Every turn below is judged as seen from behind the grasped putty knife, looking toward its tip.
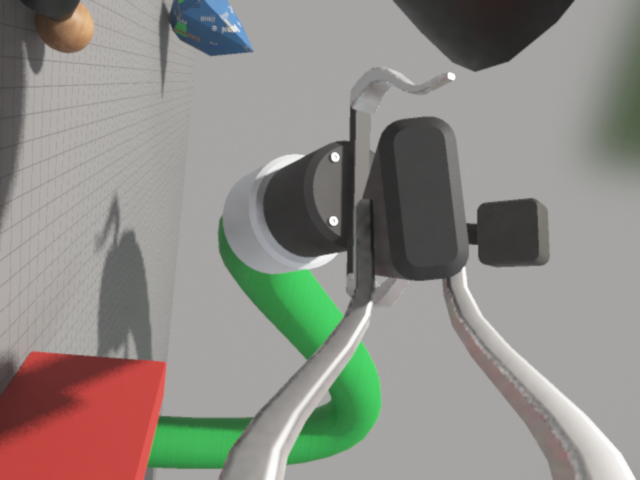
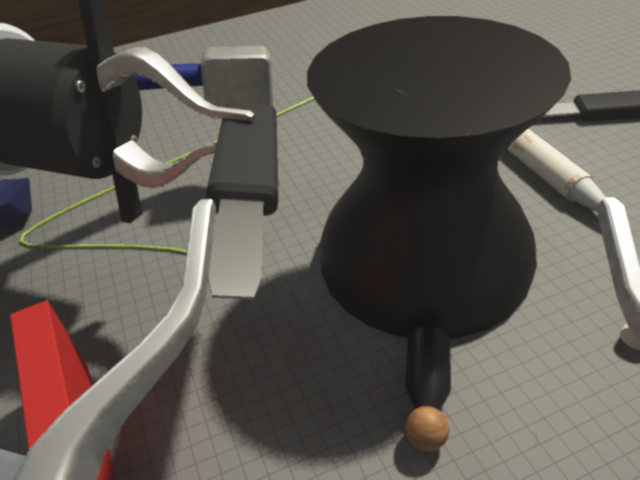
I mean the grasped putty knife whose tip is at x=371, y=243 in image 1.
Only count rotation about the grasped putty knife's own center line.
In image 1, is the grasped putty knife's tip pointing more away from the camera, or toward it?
Away
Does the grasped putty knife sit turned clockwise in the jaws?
No
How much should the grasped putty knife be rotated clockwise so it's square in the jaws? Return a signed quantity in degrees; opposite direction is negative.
6
